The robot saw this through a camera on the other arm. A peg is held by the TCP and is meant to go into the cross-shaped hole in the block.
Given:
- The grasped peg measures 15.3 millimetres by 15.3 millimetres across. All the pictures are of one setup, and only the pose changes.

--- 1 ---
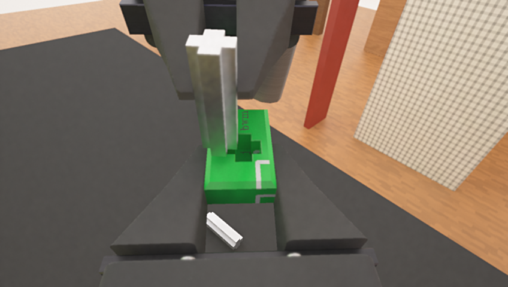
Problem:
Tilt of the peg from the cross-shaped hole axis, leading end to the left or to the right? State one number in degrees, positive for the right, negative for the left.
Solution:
-1
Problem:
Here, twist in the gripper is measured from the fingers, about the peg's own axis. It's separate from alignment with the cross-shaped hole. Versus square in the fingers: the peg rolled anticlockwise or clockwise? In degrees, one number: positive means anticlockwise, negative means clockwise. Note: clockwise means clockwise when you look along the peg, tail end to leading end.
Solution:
-4
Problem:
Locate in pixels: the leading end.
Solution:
(220, 143)
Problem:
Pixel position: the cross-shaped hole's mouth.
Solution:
(243, 146)
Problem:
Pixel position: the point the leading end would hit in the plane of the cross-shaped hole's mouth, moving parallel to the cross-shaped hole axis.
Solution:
(221, 147)

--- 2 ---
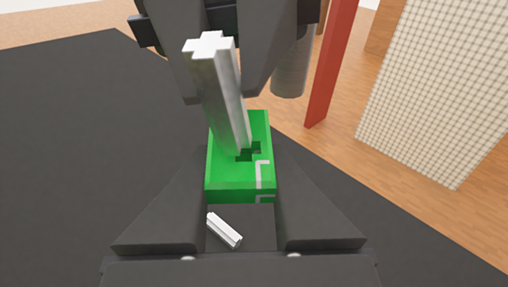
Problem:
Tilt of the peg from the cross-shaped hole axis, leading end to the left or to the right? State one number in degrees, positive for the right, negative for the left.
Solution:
+9
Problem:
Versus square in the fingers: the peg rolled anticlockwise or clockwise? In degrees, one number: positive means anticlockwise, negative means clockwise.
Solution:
-8
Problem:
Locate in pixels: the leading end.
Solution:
(234, 142)
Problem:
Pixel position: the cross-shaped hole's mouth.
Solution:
(243, 146)
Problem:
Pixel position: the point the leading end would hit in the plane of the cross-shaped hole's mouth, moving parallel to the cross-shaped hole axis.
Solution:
(234, 146)

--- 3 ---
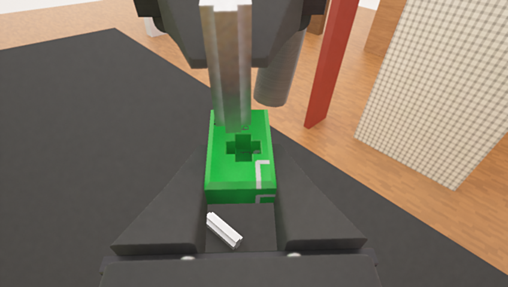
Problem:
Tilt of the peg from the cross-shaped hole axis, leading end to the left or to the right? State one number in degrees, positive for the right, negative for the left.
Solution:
+1
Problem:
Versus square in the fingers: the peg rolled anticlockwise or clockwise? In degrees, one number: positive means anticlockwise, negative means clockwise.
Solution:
+1
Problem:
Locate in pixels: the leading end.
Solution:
(233, 120)
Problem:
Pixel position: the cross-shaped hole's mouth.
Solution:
(243, 146)
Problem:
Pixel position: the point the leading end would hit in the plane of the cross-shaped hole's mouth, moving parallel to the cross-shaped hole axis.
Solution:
(234, 139)

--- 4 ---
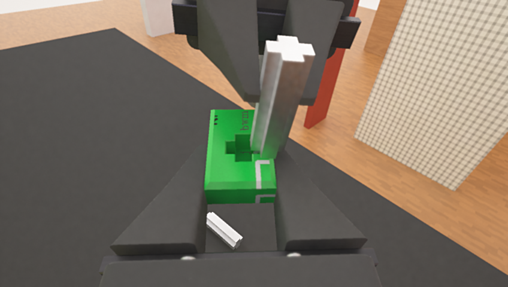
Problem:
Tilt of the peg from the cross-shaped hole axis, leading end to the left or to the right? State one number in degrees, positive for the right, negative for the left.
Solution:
-5
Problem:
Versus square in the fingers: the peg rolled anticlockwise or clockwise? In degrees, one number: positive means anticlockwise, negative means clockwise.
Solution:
0
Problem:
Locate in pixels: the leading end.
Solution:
(266, 145)
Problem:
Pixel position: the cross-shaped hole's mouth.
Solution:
(243, 146)
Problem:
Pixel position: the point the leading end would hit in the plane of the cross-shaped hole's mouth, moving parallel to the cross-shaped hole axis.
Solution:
(266, 146)

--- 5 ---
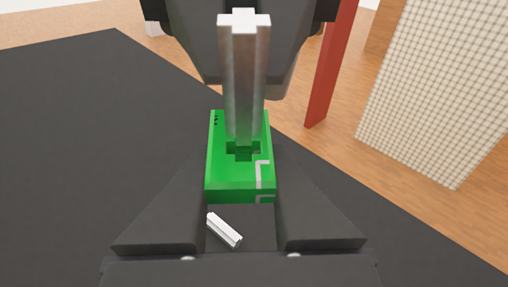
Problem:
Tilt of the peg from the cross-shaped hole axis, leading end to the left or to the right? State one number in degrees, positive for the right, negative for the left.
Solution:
0
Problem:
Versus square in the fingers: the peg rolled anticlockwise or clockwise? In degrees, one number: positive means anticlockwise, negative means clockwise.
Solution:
0
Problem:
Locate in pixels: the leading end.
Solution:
(243, 132)
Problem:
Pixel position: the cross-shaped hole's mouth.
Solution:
(243, 146)
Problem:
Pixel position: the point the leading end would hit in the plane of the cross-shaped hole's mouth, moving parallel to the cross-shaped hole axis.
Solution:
(243, 146)

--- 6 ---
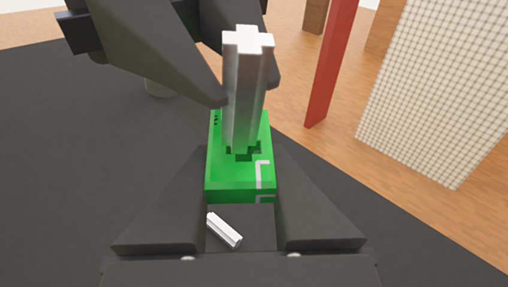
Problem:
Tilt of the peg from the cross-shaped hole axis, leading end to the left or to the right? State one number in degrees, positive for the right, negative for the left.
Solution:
-4
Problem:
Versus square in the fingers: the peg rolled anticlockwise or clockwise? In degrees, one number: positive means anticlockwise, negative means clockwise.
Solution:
-28
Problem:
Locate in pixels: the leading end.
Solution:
(238, 139)
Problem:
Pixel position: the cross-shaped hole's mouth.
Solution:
(243, 146)
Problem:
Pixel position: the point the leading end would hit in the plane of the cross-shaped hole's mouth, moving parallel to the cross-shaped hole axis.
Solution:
(238, 148)

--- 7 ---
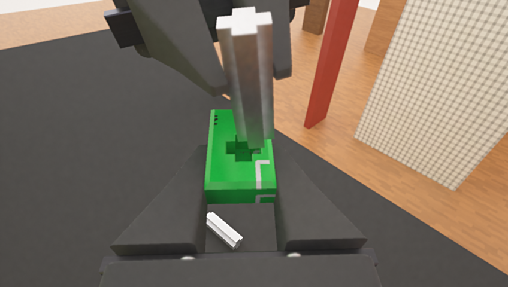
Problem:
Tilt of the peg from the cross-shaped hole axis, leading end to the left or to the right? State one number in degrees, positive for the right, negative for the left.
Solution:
+6
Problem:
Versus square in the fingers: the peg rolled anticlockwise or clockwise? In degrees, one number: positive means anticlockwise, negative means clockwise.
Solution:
-15
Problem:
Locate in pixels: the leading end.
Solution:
(255, 134)
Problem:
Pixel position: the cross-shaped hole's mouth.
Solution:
(243, 146)
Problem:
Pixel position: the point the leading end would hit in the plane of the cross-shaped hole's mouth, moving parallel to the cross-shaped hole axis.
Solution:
(254, 151)

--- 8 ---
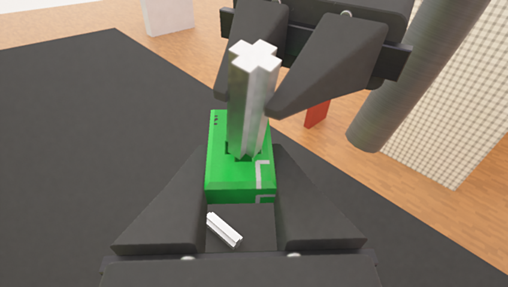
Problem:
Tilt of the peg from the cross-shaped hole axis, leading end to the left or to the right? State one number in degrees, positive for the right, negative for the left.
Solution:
-4
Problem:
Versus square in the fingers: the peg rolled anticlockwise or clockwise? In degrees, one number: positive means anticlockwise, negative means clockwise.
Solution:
-6
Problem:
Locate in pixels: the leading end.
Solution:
(243, 144)
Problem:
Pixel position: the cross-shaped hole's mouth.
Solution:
(243, 146)
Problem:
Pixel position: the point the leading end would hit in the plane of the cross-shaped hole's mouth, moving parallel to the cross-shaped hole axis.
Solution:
(243, 147)
